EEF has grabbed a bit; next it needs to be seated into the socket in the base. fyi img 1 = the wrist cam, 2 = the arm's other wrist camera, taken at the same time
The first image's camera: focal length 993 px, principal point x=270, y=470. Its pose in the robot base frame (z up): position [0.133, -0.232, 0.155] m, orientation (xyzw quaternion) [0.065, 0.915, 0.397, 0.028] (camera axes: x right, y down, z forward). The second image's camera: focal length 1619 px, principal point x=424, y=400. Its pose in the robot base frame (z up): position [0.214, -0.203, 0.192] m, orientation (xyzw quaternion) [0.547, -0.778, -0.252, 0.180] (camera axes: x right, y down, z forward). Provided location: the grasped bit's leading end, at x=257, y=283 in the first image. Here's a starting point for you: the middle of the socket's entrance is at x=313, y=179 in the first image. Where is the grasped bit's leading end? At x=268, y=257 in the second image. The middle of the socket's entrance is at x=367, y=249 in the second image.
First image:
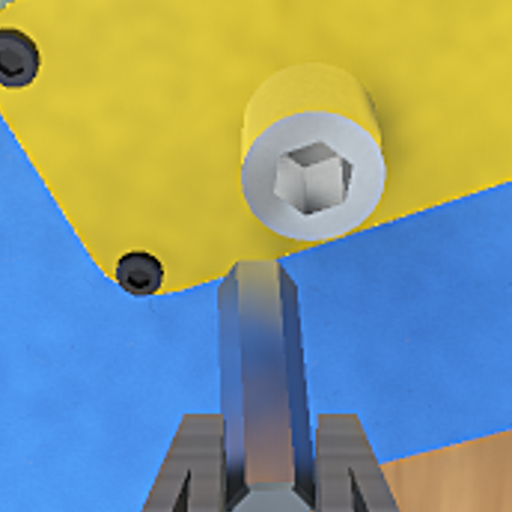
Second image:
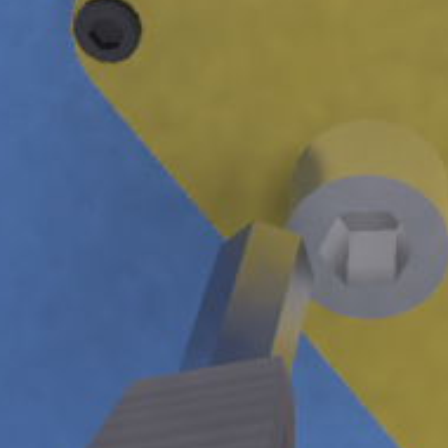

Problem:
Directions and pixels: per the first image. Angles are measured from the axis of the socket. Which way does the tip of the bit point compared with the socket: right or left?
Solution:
Left
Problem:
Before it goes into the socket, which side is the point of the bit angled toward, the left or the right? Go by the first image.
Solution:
It's angled toward the left.
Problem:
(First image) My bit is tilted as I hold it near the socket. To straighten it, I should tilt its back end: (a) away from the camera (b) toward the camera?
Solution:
b
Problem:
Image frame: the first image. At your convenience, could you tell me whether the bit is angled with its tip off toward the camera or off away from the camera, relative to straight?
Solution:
Toward
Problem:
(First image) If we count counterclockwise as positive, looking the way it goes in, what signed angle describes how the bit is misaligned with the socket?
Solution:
-21.6°
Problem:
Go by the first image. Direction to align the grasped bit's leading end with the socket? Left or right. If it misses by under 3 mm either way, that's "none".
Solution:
right
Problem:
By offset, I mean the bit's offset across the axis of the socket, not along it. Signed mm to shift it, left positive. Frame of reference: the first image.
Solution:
-7 mm
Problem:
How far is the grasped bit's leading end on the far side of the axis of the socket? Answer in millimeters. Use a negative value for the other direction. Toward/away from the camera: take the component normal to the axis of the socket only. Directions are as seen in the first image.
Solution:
8
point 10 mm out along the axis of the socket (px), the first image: x=315, y=226
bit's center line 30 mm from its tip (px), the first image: x=269, y=490
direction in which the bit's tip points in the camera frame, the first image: [-0.05, -0.80, 0.60]
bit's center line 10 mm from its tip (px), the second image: x=250, y=320
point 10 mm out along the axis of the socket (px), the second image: x=364, y=302
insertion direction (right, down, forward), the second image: [0.00, -0.59, 0.81]
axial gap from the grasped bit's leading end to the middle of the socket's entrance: 10 mm
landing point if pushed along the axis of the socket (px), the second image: x=275, y=206
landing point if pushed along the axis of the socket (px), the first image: x=257, y=236
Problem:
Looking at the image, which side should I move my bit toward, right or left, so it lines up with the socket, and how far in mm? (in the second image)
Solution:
Right, 10 mm
